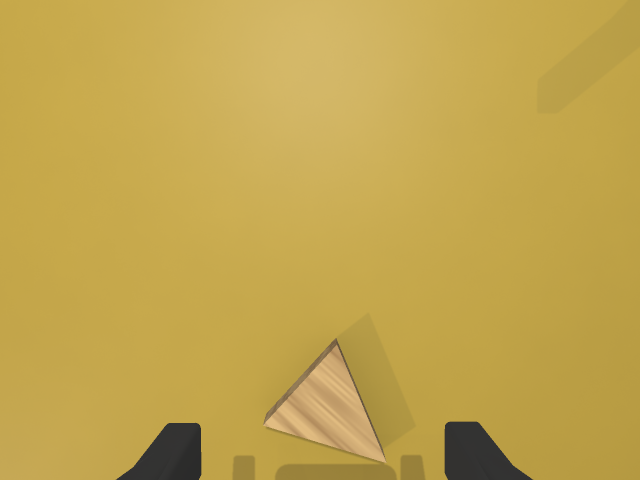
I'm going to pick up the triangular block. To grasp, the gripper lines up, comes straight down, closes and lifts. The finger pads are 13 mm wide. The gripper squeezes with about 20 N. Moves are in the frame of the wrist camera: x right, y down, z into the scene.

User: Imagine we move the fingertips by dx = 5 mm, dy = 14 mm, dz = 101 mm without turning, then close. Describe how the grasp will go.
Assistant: A finger catches its edge, and pushes it aside.

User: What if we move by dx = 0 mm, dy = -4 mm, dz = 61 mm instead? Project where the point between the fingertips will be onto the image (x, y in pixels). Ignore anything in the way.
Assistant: [321, 371]

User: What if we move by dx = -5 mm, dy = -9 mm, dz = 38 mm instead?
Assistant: [308, 375]

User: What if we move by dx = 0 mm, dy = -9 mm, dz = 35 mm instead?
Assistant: [323, 378]

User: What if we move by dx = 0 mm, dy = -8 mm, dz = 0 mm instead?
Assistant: [322, 419]

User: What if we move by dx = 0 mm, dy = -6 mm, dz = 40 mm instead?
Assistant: [322, 381]

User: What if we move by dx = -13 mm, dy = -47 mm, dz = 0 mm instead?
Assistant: [277, 283]
